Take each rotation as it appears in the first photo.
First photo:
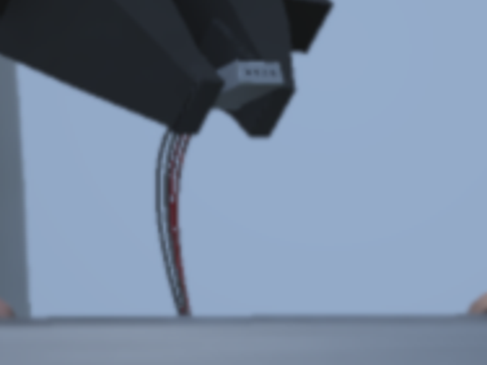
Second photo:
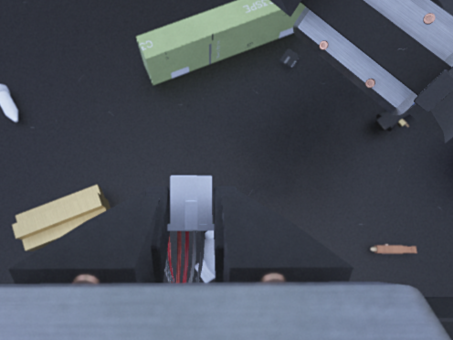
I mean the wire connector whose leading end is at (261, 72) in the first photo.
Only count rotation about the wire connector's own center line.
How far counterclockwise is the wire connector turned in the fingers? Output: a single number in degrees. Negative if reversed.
+3
